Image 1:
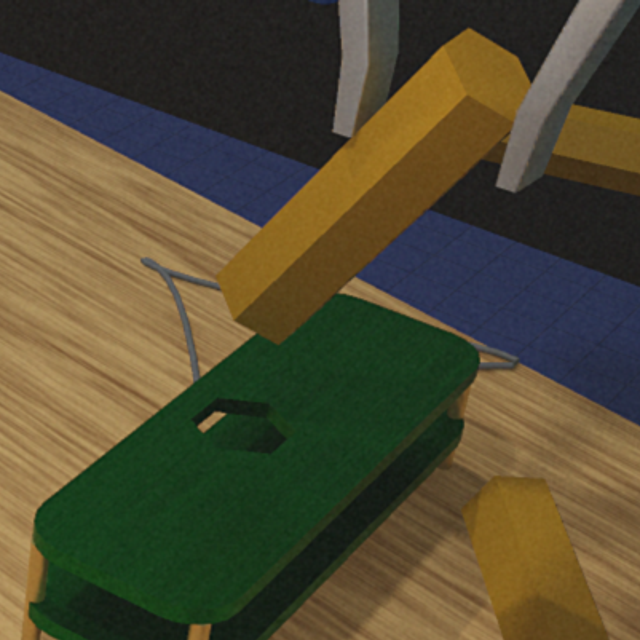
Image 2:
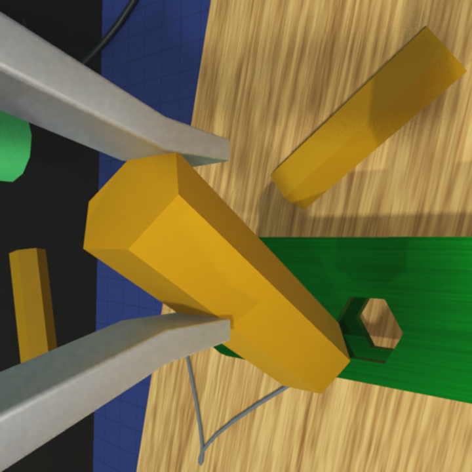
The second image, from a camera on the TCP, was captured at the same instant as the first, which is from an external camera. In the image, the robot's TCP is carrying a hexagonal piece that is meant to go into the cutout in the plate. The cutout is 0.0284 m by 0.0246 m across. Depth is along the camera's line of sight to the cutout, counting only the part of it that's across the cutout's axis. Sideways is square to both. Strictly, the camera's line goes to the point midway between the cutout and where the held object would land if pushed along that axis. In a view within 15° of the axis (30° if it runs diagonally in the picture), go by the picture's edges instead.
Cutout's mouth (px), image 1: (243, 425)
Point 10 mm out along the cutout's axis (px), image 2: (356, 333)
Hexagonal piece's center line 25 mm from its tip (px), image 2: (277, 325)
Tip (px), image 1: (260, 299)
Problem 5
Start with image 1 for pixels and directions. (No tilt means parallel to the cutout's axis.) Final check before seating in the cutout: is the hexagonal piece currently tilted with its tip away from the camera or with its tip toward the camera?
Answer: It is tilted with its tip 14° away from the camera.
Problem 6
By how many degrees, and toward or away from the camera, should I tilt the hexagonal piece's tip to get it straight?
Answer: 14 degrees, toward the camera.
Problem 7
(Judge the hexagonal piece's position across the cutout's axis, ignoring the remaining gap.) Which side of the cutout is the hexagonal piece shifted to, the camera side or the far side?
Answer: The far side, 6.1 mm.
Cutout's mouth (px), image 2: (366, 329)
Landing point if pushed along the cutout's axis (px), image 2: (354, 337)
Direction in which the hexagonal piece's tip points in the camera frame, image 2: [0.52, 0.52, 0.67]
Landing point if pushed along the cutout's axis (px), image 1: (241, 412)
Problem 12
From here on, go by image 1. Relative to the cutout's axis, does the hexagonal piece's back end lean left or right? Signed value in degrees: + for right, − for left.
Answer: 28
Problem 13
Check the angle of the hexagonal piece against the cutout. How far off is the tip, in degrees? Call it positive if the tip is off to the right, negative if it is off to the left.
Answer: -28°
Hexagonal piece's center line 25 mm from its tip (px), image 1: (317, 244)
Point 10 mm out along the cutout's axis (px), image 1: (248, 394)
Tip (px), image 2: (311, 354)
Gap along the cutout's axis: 35.4 mm
